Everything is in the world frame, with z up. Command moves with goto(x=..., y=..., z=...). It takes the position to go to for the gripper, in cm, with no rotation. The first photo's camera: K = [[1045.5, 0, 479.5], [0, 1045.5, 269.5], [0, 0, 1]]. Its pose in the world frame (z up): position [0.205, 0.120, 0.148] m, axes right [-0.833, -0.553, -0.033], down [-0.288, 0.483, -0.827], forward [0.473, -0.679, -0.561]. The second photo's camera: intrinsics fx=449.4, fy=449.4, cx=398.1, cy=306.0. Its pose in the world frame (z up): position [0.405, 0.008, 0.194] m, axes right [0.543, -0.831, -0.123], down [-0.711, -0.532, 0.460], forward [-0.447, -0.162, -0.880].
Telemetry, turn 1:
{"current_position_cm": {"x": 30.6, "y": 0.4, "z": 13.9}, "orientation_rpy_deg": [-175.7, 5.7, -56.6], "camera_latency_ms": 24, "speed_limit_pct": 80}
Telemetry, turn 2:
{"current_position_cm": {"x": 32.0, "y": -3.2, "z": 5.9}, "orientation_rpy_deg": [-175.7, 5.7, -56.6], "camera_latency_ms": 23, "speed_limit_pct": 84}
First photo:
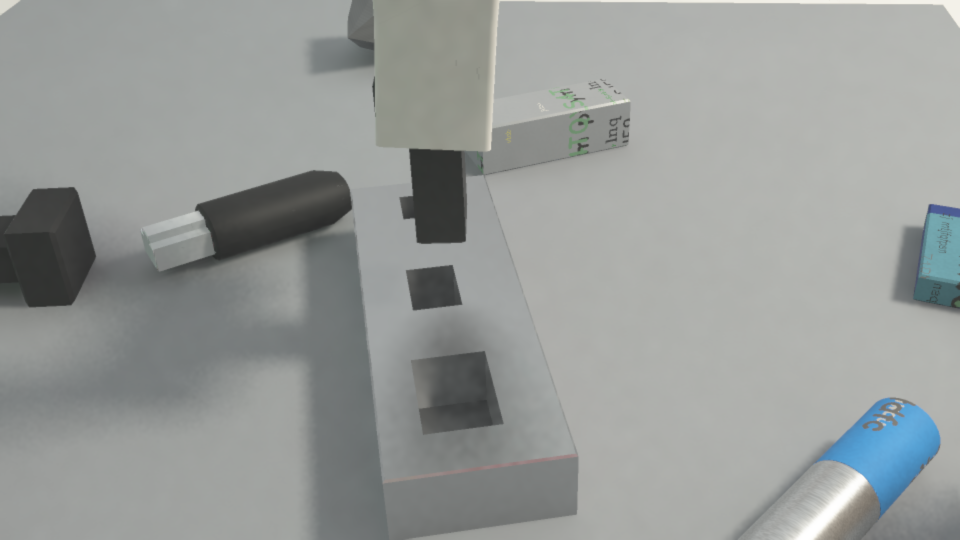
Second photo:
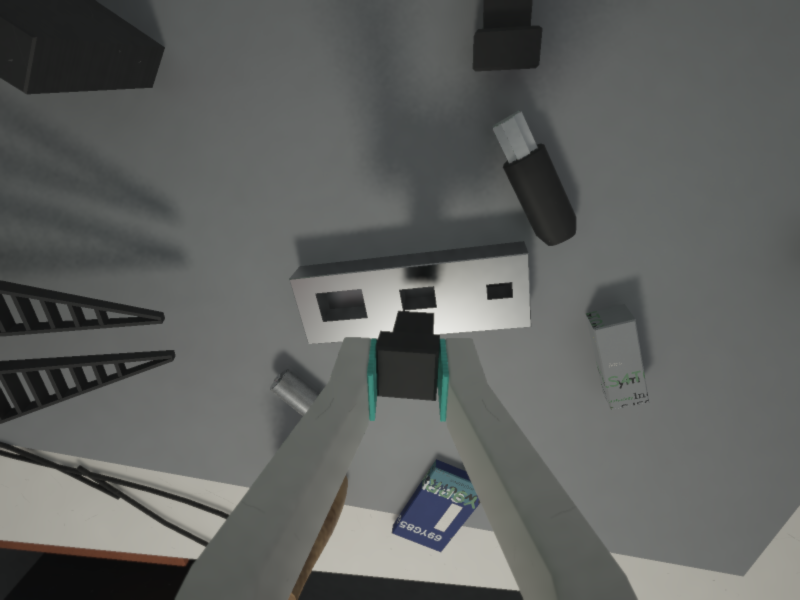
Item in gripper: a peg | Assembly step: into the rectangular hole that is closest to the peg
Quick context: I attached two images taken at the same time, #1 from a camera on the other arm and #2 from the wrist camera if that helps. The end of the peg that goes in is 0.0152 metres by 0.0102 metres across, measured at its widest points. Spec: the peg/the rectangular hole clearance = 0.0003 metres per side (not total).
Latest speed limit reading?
84%
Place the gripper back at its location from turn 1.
goto(x=30.6, y=0.4, z=13.9)
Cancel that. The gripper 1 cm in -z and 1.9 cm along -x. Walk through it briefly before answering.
Now at {"x": 32.0, "y": -3.2, "z": 5.9}
Move by {"x": -1.9, "y": 0.0, "z": -1.0}
x: 32.0 - 1.9 = 30.1
y: -3.2 + 0.0 = -3.2
z: 5.9 - 1.0 = 4.9
Answer: goto(x=30.1, y=-3.2, z=4.9)
